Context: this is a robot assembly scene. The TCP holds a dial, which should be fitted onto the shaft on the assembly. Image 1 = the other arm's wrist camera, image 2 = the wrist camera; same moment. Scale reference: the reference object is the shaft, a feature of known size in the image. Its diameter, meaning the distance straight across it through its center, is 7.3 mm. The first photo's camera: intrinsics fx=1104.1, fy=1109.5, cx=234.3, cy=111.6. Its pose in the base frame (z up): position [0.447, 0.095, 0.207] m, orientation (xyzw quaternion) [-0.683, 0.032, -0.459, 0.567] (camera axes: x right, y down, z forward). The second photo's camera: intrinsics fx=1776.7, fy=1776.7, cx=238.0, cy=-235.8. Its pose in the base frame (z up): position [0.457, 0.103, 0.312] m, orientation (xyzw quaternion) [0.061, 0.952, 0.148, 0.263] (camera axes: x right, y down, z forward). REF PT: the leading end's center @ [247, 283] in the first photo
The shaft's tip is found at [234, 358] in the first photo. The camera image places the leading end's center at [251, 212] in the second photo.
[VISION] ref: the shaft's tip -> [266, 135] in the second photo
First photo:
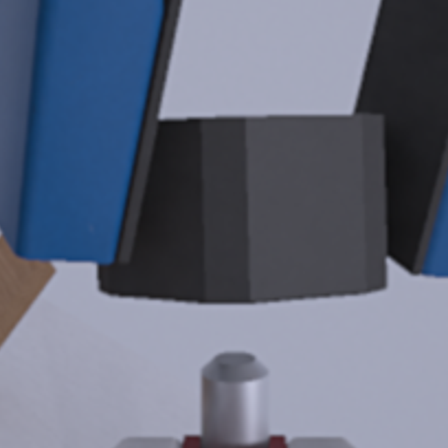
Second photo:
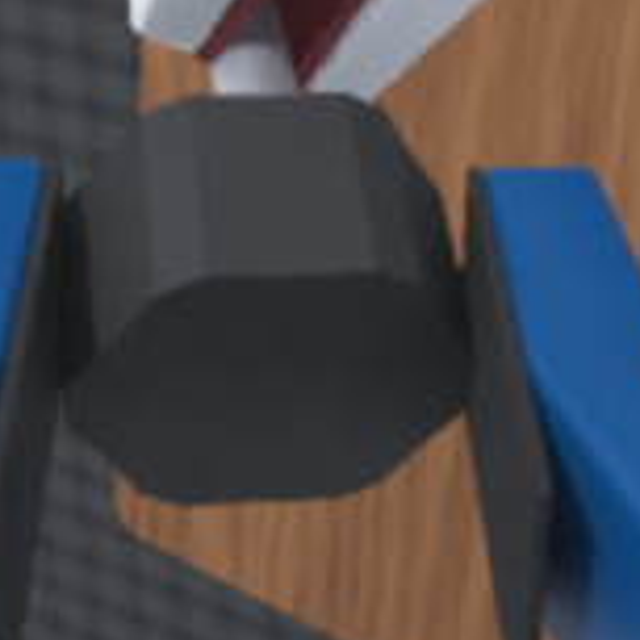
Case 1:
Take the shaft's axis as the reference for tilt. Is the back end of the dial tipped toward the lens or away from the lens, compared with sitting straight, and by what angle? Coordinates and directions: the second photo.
Away from the lens, 7°

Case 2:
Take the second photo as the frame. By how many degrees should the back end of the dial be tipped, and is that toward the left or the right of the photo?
3°, toward the right.

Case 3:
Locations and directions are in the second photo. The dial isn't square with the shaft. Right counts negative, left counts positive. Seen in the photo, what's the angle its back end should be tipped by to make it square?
-3°

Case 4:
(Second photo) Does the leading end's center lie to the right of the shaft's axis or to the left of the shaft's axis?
left

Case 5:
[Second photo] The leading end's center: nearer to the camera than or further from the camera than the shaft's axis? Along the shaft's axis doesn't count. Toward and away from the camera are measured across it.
further

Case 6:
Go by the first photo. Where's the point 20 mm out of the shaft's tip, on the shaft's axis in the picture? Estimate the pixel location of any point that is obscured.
[234, 170]

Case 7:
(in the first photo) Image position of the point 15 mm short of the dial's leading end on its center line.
[243, 143]

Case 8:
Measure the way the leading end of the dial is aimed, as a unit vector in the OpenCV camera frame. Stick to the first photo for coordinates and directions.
[0.02, 1.00, -0.03]

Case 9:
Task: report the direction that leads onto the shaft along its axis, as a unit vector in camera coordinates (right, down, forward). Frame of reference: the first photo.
[0.00, 1.00, 0.10]

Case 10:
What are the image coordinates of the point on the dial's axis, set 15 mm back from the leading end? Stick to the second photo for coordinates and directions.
[270, 366]

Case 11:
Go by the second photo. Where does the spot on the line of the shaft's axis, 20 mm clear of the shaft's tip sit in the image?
[303, 308]

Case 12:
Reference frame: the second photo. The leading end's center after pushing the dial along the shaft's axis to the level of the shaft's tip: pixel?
[239, 152]

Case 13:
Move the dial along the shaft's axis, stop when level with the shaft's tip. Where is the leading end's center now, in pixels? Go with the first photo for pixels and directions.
[246, 350]

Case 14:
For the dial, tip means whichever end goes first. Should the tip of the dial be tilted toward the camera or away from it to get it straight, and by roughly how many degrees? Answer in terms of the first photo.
Away from the camera, 7°

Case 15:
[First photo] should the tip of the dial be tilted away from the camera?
yes
